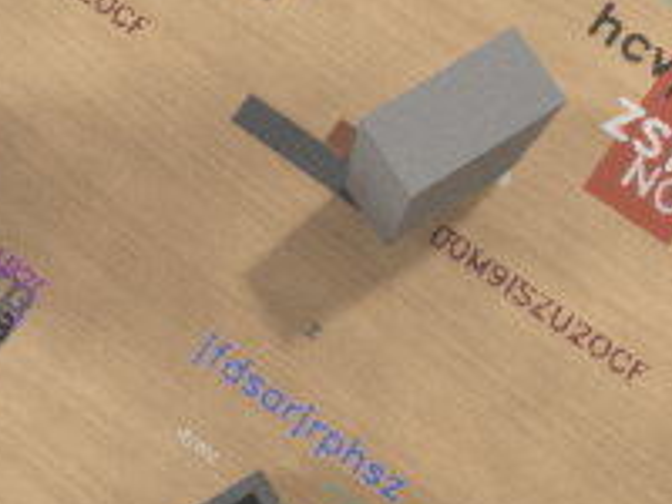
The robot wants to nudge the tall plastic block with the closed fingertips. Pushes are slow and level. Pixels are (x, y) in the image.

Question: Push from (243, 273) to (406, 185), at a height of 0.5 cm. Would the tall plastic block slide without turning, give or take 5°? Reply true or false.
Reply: true
